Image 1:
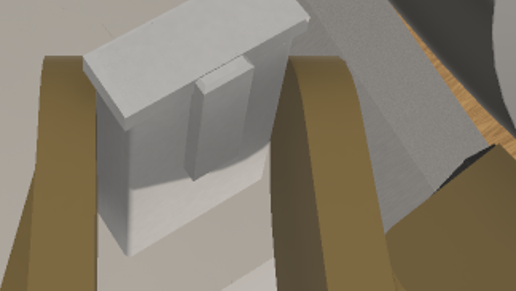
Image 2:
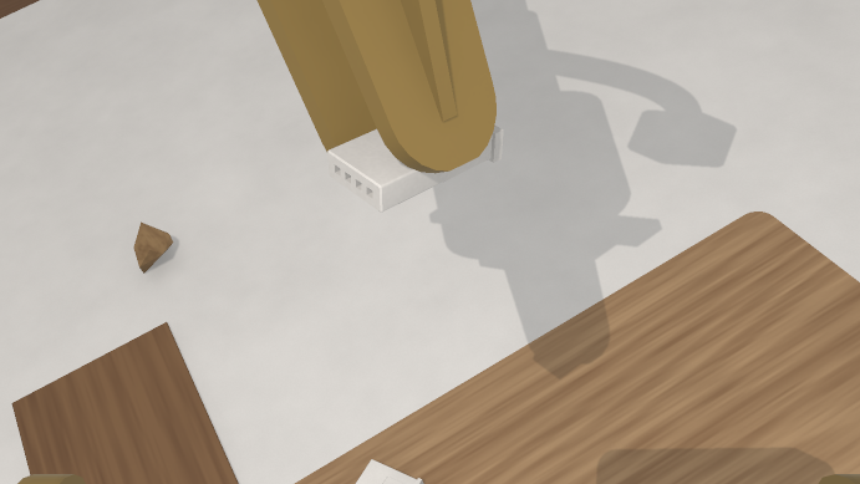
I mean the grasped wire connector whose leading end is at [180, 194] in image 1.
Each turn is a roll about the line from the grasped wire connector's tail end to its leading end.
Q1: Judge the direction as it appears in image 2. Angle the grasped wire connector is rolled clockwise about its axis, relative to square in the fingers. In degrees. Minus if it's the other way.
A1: +31
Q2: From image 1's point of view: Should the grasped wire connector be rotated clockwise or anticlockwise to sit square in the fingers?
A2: clockwise
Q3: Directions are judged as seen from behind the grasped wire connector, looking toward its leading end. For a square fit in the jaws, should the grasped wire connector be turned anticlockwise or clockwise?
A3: clockwise
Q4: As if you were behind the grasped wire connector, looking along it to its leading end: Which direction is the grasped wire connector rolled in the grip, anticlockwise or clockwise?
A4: anticlockwise
